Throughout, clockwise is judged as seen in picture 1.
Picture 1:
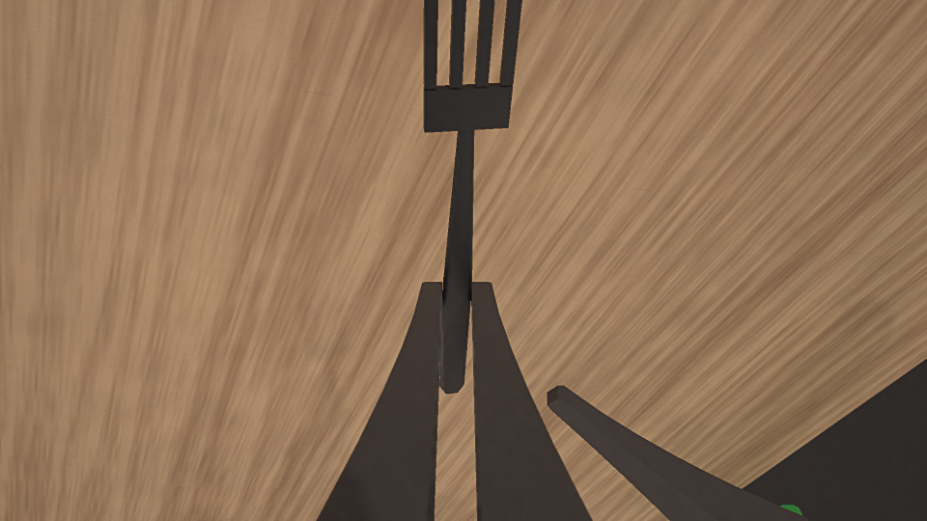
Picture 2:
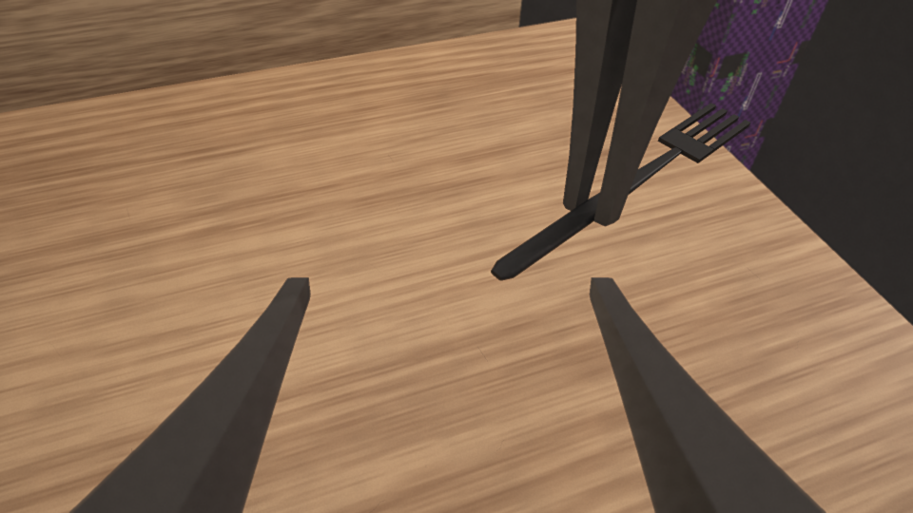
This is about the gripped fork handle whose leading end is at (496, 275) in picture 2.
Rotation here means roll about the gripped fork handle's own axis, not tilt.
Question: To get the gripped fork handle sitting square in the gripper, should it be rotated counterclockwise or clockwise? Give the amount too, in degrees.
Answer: 9 degrees clockwise
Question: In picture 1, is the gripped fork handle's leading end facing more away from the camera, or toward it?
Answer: Away
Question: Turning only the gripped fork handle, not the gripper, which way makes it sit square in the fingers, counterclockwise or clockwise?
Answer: Clockwise
